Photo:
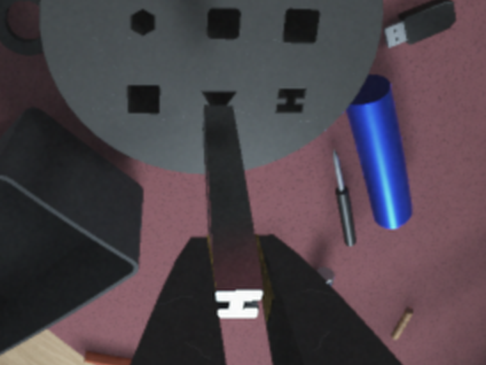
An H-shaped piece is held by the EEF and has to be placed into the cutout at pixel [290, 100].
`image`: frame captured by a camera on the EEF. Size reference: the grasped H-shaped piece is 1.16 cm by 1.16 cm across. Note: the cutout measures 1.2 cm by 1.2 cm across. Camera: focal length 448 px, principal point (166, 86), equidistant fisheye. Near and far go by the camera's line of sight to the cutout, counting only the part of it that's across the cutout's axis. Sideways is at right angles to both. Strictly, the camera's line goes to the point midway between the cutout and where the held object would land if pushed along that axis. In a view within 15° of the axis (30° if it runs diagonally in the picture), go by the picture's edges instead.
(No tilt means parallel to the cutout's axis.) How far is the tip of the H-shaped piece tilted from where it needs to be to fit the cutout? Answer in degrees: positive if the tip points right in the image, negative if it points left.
+2°
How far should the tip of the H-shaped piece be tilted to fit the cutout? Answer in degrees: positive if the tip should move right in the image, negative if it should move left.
-2°
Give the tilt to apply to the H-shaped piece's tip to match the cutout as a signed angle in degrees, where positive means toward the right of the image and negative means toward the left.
-2°
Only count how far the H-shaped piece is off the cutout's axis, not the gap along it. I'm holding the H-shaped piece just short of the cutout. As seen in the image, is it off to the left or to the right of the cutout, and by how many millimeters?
To the left, 31.7 mm
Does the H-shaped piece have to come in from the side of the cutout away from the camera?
No
